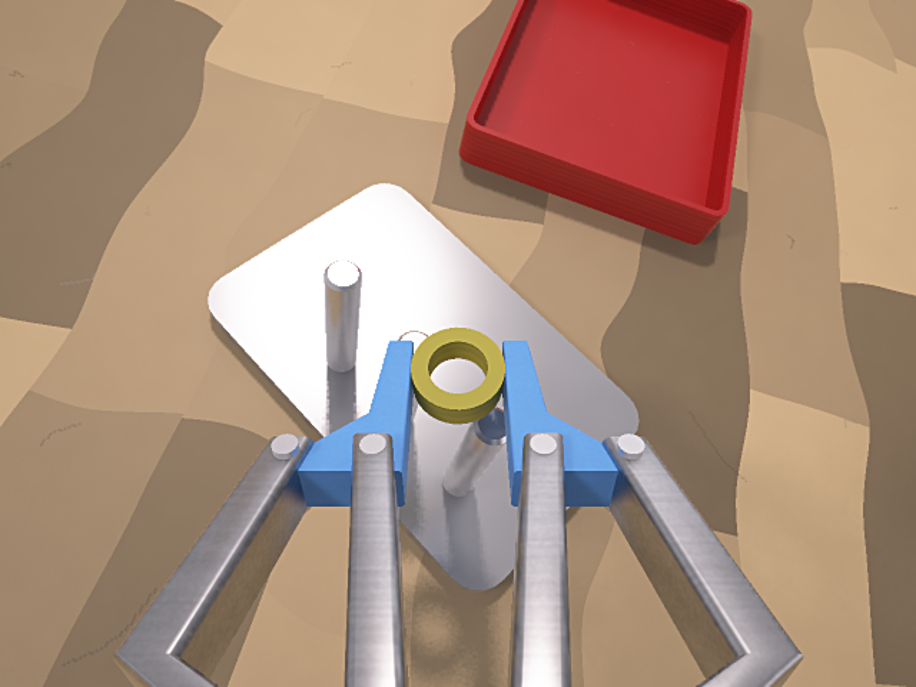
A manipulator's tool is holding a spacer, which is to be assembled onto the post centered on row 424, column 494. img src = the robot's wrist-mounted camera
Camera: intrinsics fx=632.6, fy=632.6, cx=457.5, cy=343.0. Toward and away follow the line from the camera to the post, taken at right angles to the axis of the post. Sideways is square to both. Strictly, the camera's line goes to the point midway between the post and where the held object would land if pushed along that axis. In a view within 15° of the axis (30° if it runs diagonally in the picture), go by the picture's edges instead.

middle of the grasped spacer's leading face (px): (458, 383)
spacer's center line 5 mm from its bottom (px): (458, 371)
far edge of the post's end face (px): (500, 411)
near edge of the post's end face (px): (487, 437)
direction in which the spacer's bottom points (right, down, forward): [0.00, 0.52, 0.85]
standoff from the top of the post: 9.7 mm
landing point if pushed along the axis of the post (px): (450, 400)
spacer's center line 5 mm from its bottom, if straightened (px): (462, 373)

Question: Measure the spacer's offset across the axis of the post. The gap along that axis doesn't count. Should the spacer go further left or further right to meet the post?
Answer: right

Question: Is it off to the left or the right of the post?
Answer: left

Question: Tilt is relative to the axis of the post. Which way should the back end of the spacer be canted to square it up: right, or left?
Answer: It should be canted right.

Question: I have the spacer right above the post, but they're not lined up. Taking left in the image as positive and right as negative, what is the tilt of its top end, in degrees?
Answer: 10.5°
